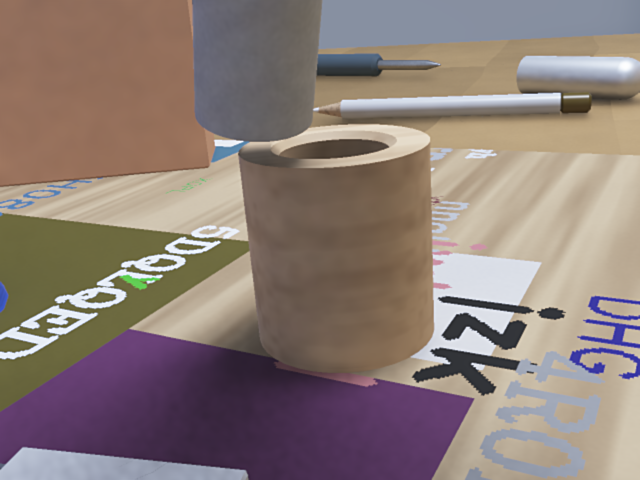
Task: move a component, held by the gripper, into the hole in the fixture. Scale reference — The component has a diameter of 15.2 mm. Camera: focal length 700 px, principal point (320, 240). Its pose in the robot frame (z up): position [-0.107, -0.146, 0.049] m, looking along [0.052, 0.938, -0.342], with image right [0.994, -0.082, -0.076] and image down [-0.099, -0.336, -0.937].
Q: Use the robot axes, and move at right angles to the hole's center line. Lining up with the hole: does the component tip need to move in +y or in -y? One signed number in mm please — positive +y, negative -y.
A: 4
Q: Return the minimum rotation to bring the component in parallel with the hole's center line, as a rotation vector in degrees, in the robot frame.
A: [-16, -8, 0]
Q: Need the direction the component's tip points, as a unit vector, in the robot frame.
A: [-0.13, 0.27, -0.95]
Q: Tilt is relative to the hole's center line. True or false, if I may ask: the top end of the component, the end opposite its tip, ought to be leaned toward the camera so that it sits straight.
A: False
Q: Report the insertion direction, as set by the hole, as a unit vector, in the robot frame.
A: [0.00, 0.00, -1.00]
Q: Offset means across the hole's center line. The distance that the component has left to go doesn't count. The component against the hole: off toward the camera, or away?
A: toward the camera
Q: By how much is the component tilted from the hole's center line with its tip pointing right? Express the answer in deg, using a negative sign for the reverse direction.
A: -8
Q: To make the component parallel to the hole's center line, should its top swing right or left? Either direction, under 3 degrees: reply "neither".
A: left
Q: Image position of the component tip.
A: (254, 114)
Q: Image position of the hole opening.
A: (333, 143)
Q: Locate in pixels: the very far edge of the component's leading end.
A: (256, 91)
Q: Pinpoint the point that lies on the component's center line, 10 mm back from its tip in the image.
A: (256, 39)
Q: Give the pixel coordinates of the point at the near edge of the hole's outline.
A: (337, 156)
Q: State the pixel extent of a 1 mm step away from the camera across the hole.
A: 1.6
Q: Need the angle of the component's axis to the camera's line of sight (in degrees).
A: 65 degrees
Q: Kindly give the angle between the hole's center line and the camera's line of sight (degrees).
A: 78 degrees
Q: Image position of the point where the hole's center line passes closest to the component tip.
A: (330, 102)
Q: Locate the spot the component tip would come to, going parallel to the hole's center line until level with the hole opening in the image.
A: (258, 157)
